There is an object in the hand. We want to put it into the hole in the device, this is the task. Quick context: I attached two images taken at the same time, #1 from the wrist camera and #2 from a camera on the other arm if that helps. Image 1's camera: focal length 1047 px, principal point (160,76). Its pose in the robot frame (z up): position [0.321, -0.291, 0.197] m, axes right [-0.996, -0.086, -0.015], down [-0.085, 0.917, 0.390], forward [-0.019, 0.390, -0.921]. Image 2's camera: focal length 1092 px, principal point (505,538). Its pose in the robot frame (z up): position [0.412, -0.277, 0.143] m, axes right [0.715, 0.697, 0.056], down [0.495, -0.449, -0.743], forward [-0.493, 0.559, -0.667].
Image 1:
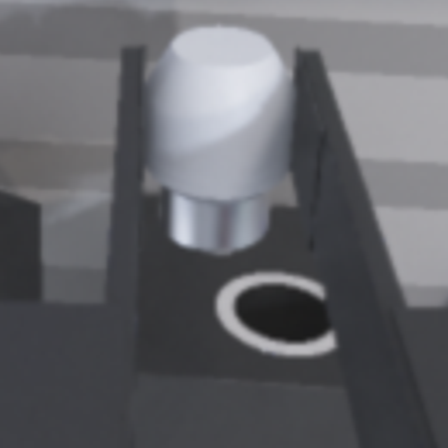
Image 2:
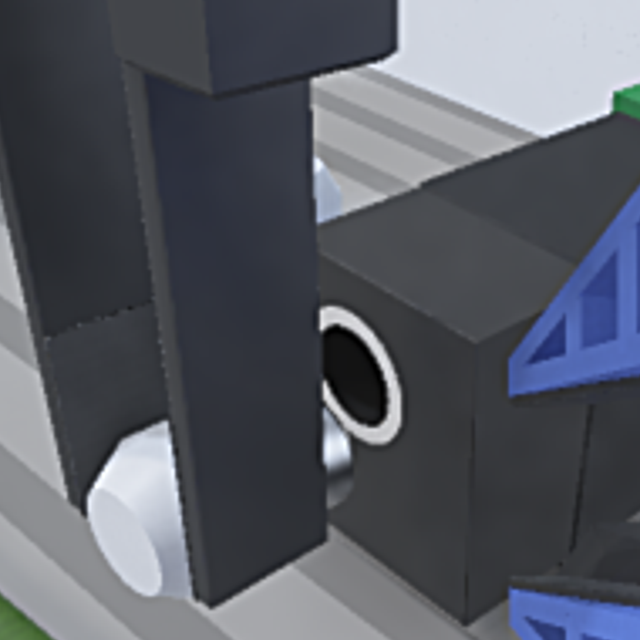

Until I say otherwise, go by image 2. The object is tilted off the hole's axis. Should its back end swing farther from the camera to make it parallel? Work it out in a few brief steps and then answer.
If it were straight, the object would be seen about 62° from end-on
It's seen about 57° from end-on
Its back end leans 62 - 57 = 5° closer to the camera, so its leading end points farther from the camera
Answer: Yes

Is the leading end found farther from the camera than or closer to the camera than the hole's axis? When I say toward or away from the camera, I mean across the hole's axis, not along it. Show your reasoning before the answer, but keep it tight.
Image 2: leading end at (324,440), hole at (353,376)
Image 1: leading end at (213,232), hole at (283,312)
Let g be the gap along the axis, d the offset away from image 2's camera, and s the offset downward in image 2
s ≈ 6.7 mm
In image 2 it looks 7.9 mm out along the axis: 0.86 g + 0.52 d - 0.01 s = 7.9
In image 1 it looks -13.6 mm across the axis (right is positive): 0.62 d - 0.79 s = -13.6
Solving: g = 17.4 mm, d = -13.4 mm
Answer: Closer

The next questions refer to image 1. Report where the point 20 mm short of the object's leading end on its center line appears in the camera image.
(218,127)

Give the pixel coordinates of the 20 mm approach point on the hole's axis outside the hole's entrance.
(299,214)

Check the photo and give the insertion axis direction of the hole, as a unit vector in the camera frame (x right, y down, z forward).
[-0.09, 0.92, 0.39]

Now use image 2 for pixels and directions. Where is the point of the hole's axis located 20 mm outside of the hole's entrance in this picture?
(253,424)

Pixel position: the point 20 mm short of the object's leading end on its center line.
(213,497)

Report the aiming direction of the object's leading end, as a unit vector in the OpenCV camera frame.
[0.64, -0.44, 0.62]

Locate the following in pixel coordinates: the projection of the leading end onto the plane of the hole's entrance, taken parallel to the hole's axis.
(412,395)

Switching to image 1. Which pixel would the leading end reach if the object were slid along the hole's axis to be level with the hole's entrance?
(202,318)
